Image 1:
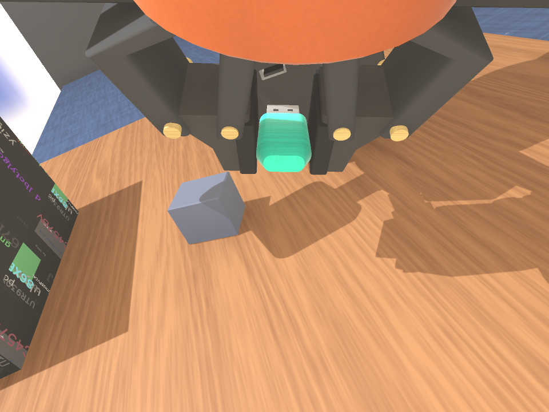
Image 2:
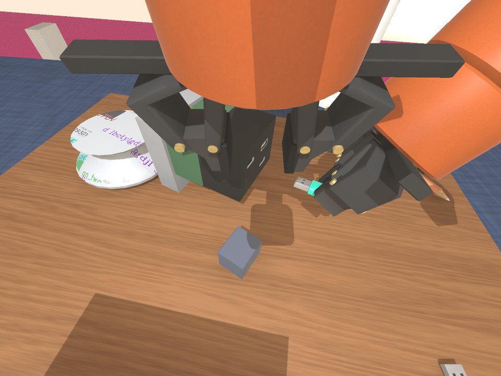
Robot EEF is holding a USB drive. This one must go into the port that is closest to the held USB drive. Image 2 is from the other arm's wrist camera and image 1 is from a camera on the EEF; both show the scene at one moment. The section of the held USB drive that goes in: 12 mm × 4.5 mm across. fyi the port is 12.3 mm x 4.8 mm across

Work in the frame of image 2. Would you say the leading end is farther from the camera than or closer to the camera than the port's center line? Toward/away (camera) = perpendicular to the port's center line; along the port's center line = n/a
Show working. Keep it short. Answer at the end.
Image 2: leading end at (295, 181), port at (250, 162)
Image 1: leading end at (282, 110), port at (272, 71)
Let g be the gap along the axis, d the offset away from image 2's camera, and s the offset downward in image 2
s ≈ 1.0 mm
In image 2 it looks 39.8 mm out along the axis: 0.95 g + 0.3 d = 39.8
In image 1 it looks 4.3 mm across the axis (right is positive): 0.91 d - 0.41 s = 4.3
Solving: g = 40.3 mm, d = 5.2 mm
So: farther
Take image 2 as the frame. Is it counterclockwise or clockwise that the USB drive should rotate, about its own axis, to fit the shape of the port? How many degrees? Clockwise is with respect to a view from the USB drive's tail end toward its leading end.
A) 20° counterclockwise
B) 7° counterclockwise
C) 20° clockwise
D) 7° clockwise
A
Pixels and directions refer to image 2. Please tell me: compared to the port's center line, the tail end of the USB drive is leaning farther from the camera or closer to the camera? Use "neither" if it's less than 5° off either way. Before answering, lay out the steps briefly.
If it were straight, the USB drive would be seen about 85° from end-on
It's seen about 85° from end-on
Its tail end leans 85 - 85 = 0°
So: neither
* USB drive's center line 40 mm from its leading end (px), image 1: (283, 159)
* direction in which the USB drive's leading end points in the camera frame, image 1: [0.01, -0.57, 0.82]
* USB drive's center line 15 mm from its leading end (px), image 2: (313, 187)
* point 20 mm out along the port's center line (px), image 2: (272, 171)
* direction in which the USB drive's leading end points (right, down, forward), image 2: [-0.89, -0.36, 0.27]
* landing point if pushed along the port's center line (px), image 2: (251, 164)
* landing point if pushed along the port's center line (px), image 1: (281, 78)
